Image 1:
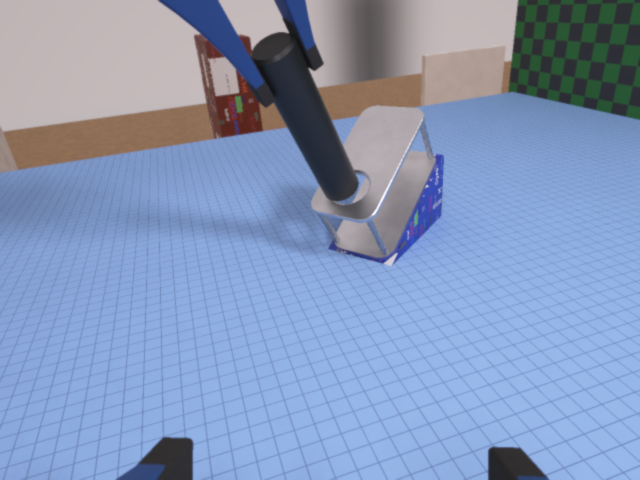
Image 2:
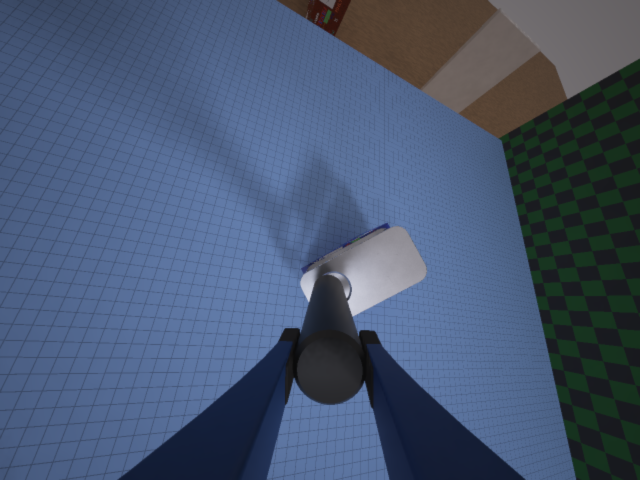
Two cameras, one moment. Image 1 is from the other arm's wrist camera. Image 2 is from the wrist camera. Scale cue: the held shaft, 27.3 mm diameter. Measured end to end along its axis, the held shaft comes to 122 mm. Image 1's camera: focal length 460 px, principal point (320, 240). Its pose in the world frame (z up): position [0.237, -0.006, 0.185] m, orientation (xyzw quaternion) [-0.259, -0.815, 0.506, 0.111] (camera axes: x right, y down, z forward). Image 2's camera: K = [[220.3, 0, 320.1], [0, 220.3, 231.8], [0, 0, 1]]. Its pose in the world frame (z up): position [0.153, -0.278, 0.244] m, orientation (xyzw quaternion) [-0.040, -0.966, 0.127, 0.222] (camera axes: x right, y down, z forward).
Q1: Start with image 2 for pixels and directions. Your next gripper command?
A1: Move the held shaft 5 mm to the right. Then push it straight in.
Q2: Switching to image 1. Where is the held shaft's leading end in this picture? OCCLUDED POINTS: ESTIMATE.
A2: (342, 188)
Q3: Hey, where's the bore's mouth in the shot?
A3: (349, 186)
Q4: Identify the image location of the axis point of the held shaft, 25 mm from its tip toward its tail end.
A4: (330, 165)
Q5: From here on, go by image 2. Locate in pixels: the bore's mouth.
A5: (333, 289)
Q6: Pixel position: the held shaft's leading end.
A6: (328, 289)
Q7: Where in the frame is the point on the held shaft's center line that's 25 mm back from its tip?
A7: (328, 296)
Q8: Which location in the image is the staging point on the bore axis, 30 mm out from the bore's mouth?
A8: (334, 298)
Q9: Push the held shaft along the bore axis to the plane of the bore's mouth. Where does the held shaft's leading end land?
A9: (328, 288)
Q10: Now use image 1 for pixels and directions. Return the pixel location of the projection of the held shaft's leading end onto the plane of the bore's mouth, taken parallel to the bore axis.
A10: (343, 190)
